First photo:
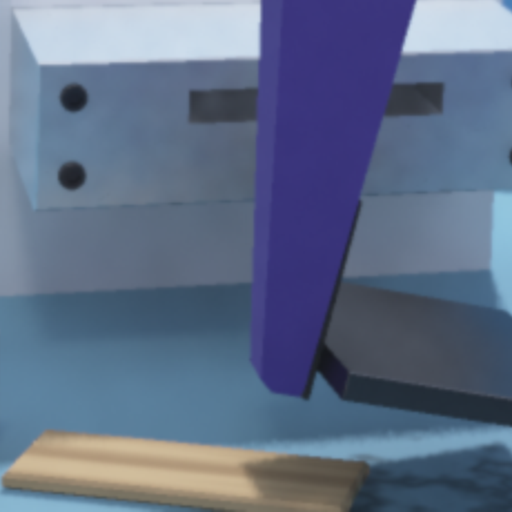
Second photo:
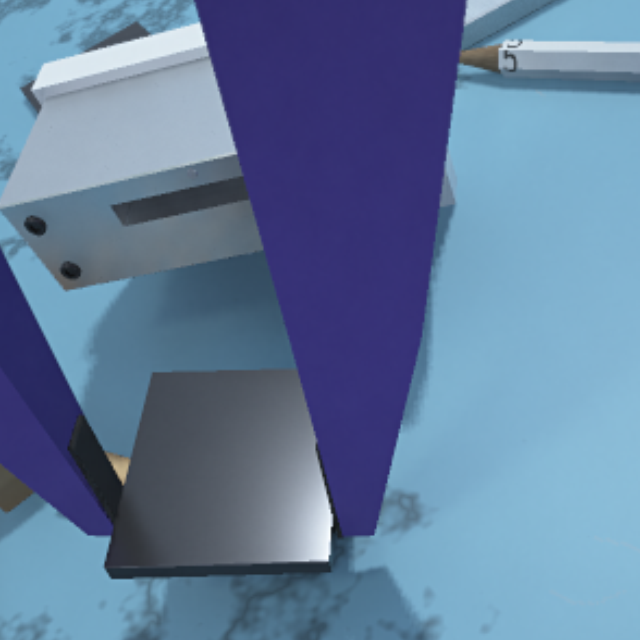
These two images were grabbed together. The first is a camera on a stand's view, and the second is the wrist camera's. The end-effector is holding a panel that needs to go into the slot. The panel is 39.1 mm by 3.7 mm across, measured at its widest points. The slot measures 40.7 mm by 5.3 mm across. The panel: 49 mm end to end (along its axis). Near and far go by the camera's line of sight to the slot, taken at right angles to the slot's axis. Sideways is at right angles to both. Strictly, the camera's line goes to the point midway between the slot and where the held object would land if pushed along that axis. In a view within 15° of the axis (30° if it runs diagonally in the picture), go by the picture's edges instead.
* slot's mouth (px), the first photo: [317, 102]
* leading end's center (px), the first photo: [381, 301]
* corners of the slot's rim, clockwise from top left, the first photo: [189, 90], [443, 82], [442, 114], [188, 123]
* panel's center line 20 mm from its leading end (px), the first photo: [421, 342]
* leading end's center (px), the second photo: [250, 375]
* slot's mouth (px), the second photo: [205, 196]
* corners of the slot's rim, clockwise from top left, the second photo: [109, 205], [292, 164], [303, 187], [124, 226]
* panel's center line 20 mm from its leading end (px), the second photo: [238, 448]
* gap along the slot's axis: 29.9 mm
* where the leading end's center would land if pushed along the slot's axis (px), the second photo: [268, 277]
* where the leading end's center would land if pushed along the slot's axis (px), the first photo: [336, 240]
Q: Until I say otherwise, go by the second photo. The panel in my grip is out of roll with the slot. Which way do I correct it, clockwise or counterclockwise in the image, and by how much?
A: Counterclockwise, by 13°.
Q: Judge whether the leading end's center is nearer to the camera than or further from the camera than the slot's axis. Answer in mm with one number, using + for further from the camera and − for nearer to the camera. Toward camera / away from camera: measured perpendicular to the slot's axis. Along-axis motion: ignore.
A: 15.9
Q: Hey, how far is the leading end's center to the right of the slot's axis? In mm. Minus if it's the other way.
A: 16.0
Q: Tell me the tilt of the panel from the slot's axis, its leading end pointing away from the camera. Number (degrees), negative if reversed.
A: 3
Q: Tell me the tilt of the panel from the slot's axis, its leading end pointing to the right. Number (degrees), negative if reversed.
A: -1
